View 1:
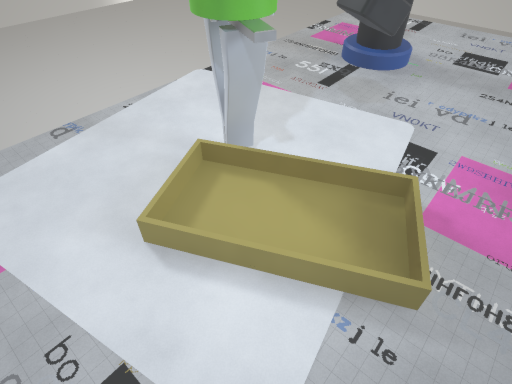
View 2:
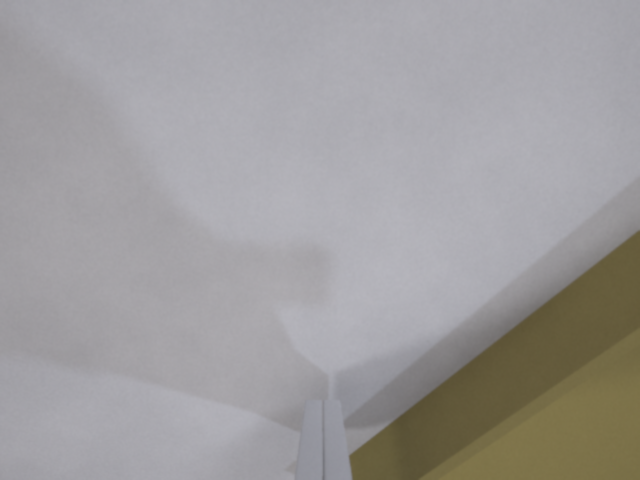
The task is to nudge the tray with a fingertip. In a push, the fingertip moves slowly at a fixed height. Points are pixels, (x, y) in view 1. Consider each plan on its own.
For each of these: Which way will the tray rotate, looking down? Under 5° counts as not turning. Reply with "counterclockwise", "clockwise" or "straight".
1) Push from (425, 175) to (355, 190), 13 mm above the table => clockwise
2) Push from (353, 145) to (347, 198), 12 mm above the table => clockwise
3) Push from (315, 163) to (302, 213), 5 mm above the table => clockwise
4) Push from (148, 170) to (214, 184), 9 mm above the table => straight
